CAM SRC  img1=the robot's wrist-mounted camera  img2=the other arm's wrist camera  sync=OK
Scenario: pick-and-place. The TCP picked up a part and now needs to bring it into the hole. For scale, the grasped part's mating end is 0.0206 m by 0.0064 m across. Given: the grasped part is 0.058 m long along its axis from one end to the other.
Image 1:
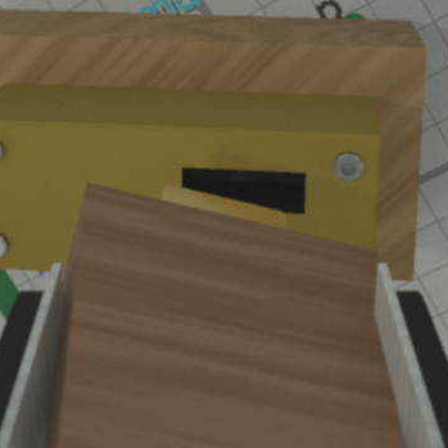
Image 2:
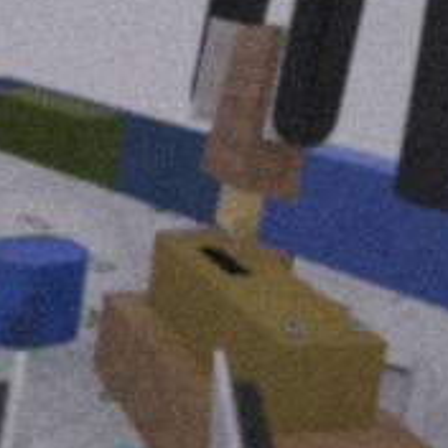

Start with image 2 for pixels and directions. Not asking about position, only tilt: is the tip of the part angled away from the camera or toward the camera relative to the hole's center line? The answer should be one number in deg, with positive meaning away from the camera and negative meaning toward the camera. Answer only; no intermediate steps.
-8.6
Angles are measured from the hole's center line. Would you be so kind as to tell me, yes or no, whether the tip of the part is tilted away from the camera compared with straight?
No
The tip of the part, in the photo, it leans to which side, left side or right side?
left
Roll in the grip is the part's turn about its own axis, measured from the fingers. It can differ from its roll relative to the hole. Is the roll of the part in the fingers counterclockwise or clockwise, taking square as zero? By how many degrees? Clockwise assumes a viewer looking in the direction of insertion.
Clockwise, 15.1 degrees
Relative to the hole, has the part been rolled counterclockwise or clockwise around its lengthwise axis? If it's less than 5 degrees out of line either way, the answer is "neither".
Clockwise
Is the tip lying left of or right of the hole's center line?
Right
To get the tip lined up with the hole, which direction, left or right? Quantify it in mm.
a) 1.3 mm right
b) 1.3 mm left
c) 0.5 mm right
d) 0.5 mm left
b
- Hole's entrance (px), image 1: [243, 190]
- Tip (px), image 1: [220, 213]
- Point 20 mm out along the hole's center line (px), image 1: [233, 243]
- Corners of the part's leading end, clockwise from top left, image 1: [167, 184], [282, 211], [271, 242], [158, 215]
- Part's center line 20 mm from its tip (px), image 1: [220, 289]
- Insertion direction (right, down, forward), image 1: [0.10, -0.19, 0.98]
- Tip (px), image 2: [234, 229]
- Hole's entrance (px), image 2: [224, 261]
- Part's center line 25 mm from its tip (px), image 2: [252, 143]
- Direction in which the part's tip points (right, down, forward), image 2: [-0.21, 0.98, 0.00]
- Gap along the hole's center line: 10.4 mm
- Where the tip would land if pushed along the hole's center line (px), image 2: [228, 265]
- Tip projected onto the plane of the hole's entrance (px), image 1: [226, 188]
